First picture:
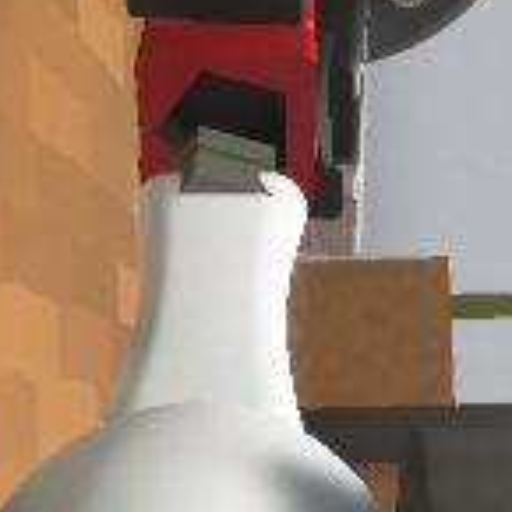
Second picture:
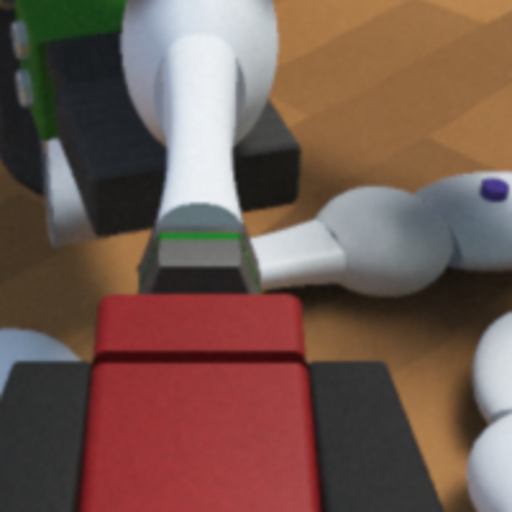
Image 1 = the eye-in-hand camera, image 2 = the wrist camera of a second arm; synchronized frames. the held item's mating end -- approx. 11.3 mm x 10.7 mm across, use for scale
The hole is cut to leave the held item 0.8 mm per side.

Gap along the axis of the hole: 8 mm
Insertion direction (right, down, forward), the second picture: [0.00, 0.58, -0.81]

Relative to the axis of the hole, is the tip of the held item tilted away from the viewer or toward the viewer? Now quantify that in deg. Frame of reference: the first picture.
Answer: 0°
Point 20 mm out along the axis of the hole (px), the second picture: (199, 229)
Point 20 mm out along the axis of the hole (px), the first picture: (216, 251)
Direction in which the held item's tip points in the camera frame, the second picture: [0.00, 0.58, -0.81]

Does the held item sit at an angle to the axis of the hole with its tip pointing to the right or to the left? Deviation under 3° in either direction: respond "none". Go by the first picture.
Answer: none
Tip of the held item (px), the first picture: (223, 177)
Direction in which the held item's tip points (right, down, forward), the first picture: [0.00, -0.56, 0.83]
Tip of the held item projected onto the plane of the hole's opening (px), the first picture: (227, 131)
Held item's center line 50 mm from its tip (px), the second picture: (199, 34)
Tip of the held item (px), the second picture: (199, 308)
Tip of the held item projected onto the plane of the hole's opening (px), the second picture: (199, 374)
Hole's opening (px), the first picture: (227, 131)
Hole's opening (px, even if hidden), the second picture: (199, 374)
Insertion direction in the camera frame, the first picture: [0.00, -0.56, 0.83]
